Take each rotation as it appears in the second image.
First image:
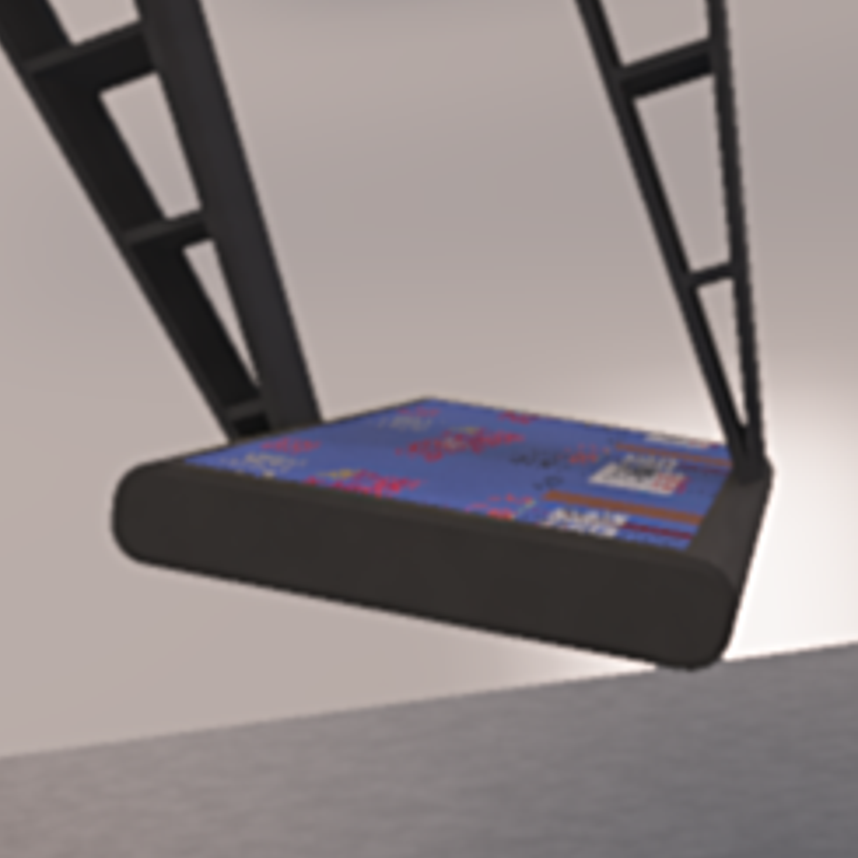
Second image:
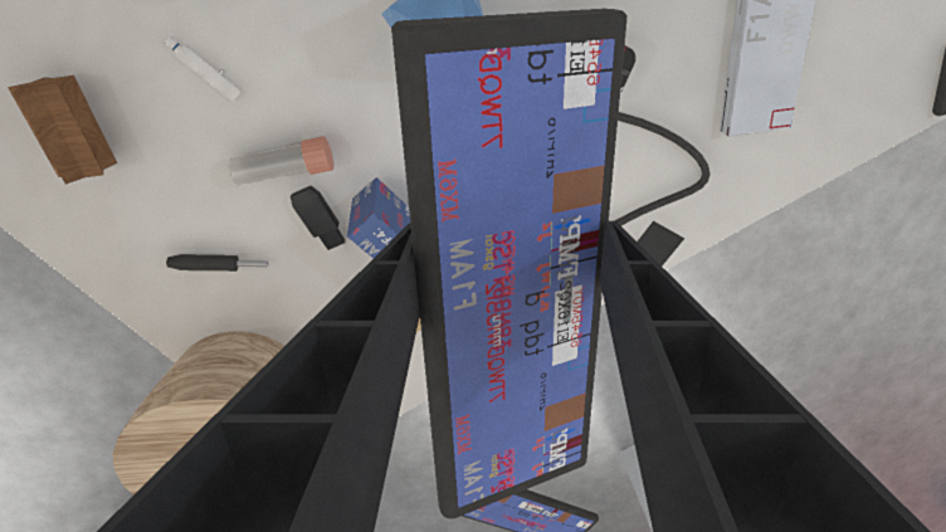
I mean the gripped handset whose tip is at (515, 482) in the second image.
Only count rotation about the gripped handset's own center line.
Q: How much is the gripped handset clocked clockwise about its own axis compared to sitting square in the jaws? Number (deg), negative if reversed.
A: -25
